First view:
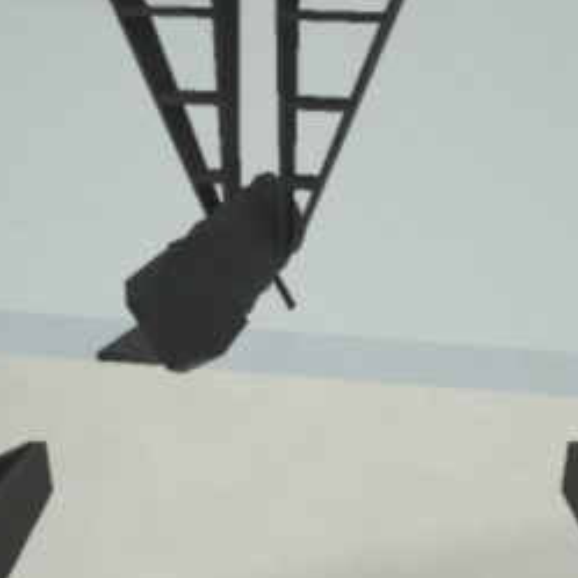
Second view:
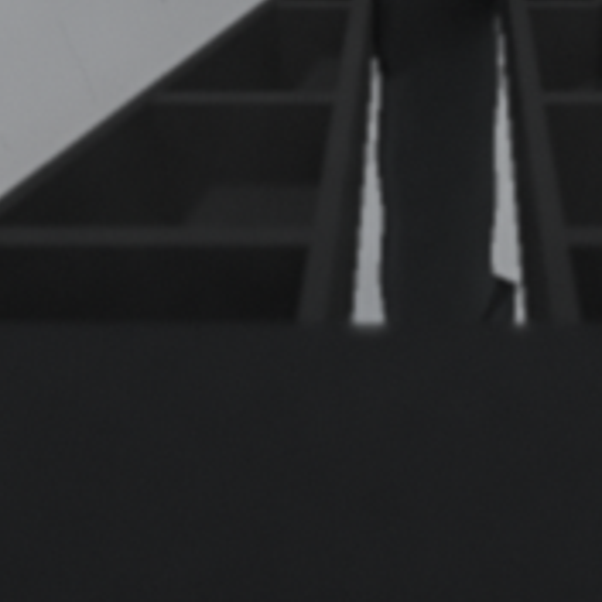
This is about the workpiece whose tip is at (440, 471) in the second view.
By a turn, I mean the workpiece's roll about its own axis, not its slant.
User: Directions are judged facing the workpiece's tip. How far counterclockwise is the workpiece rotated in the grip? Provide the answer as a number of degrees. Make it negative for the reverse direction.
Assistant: 30
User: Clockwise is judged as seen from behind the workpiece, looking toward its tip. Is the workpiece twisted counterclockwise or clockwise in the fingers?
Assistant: clockwise
